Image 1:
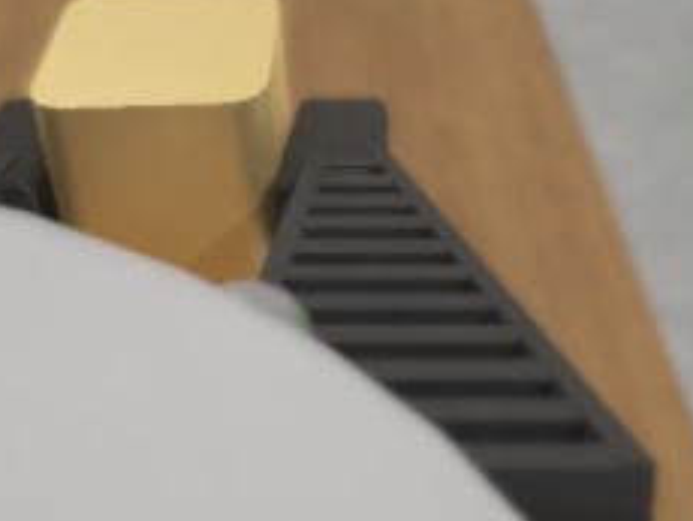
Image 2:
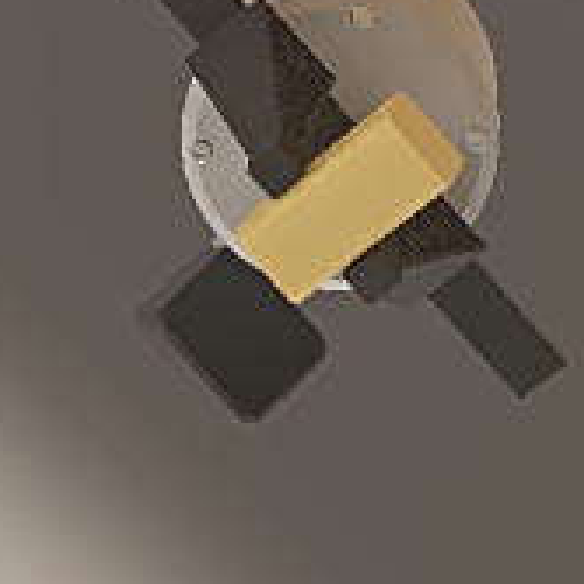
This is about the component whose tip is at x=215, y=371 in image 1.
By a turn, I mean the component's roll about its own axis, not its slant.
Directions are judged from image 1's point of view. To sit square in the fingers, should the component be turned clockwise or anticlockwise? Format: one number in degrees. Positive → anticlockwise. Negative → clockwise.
-4.6
